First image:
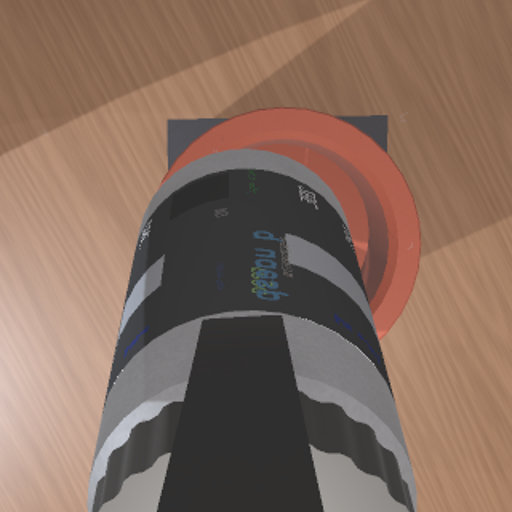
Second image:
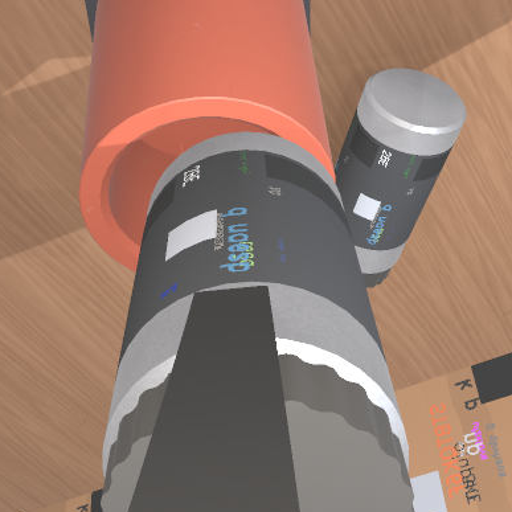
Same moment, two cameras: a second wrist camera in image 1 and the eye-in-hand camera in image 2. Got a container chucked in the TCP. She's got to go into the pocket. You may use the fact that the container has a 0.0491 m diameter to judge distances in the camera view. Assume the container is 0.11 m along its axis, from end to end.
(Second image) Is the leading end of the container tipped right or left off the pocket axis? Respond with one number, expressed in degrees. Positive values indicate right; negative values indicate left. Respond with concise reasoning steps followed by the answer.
Leading end at [245, 222]
30 mm back along its center line: [247, 277]
If it were straight, that would be at [252, 313]
The difference has a component of 3.5 px left
At about 4.43 px/mm, that's 3.5 / 4.43 = 0.8 mm
Its tail end leans asin(0.8 / 30) = 2° that way, so its leading end points right
So: +2
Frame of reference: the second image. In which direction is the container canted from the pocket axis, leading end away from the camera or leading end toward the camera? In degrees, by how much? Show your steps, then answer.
If it were straight, the container would be seen about 44° from end-on
It's seen about 24° from end-on
Its tail end leans 44 - 24 = 20° toward the camera, so its leading end points away from the camera
So: Away, 20 deg
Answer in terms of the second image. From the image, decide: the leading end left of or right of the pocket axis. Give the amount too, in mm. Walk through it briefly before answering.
Leading end at [245, 222], pocket at [207, 202]
Gap along the axis ≈ 7.9 mm
Pushed straight in, it lands at [243, 201]
Its miss has a component of 35.9 px right
Scale that way ≈ 3.89 px/mm
Offset = 35.9 / 3.89 = 9.2 mm
So: Right, 9.2 mm
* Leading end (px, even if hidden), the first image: [243, 246]
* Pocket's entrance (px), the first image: [282, 245]
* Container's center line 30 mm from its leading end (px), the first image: [245, 306]
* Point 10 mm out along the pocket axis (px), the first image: [283, 249]
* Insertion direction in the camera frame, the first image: [0.07, -0.12, 0.99]
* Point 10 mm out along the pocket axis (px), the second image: [208, 229]
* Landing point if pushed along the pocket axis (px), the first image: [244, 244]
